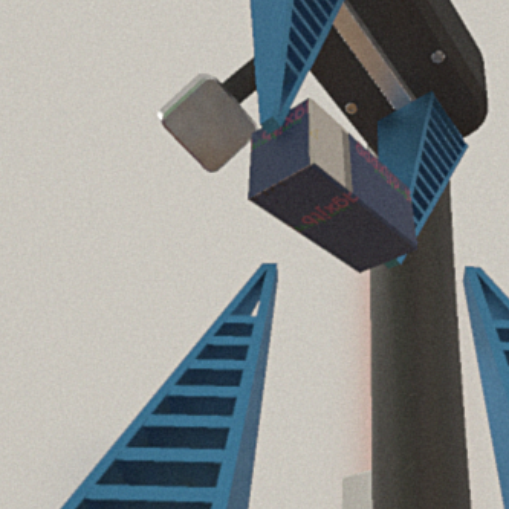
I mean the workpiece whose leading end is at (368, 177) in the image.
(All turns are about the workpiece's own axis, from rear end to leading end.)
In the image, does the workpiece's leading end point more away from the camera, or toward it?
toward

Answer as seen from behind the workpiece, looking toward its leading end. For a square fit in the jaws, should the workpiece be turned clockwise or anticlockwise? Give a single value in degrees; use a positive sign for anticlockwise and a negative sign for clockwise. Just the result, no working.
+17

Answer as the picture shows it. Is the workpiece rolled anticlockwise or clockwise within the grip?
anticlockwise
